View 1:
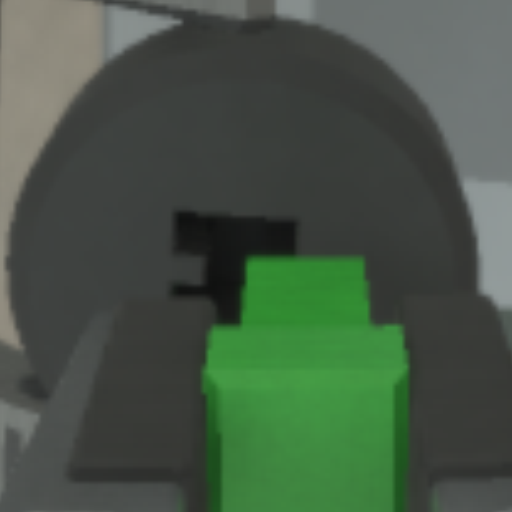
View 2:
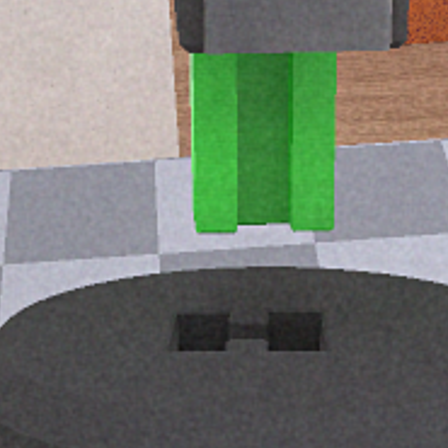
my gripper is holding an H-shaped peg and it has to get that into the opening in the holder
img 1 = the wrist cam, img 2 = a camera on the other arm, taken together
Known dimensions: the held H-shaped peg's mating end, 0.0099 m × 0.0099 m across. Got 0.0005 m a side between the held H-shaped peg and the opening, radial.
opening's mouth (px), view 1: [232, 273]
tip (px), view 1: [305, 311]
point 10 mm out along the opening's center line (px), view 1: [228, 309]
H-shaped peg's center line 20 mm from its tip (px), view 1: [306, 395]
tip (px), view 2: [259, 220]
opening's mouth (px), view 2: [247, 328]
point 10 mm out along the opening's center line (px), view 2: [246, 190]
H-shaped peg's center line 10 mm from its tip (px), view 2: [259, 84]
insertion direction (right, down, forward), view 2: [0.02, 0.95, 0.31]
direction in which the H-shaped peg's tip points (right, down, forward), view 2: [0.02, 0.95, 0.31]
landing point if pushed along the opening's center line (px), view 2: [259, 305]
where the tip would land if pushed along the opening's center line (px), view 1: [305, 287]
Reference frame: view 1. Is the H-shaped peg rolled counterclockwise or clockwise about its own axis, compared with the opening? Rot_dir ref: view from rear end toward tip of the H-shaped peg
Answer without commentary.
counterclockwise
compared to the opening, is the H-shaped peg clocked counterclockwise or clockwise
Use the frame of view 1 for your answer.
counterclockwise
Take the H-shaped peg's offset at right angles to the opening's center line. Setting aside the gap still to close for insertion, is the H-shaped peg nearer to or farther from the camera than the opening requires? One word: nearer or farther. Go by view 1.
farther
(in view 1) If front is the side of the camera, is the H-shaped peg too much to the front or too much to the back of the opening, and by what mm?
Too much to the back, 0.9 mm.
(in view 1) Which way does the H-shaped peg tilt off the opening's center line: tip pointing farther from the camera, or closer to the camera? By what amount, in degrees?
0°
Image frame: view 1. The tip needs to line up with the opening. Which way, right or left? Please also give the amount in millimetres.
6.7 mm left
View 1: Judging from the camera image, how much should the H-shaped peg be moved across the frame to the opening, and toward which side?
6.7 mm toward the left
